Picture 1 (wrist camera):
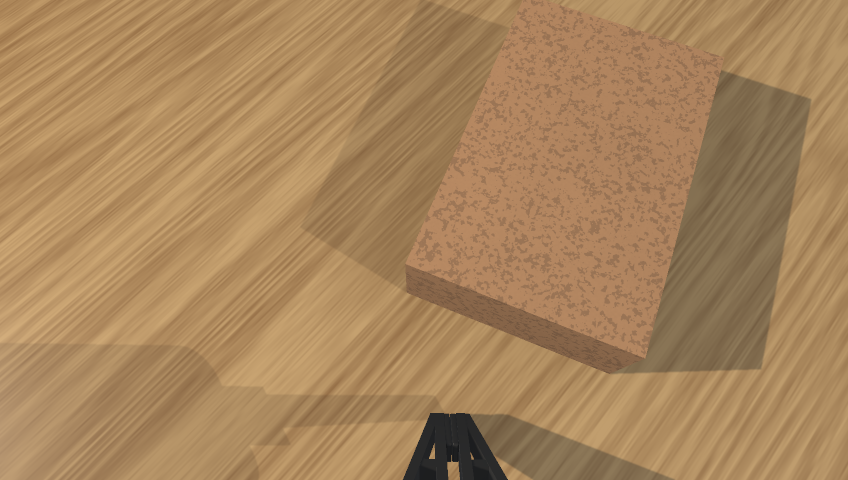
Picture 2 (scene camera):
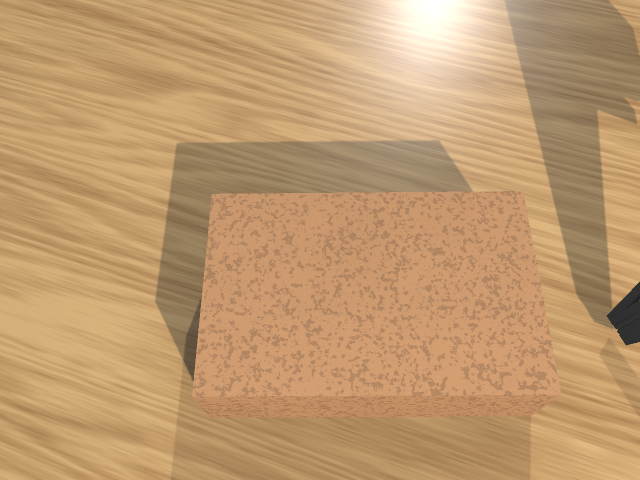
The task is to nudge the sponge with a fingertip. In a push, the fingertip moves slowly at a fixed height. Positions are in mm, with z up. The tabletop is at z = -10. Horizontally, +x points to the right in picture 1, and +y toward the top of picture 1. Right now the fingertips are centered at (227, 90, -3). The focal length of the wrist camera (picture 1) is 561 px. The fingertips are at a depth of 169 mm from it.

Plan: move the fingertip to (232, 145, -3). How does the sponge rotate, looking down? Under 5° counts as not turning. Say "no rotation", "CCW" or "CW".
CW
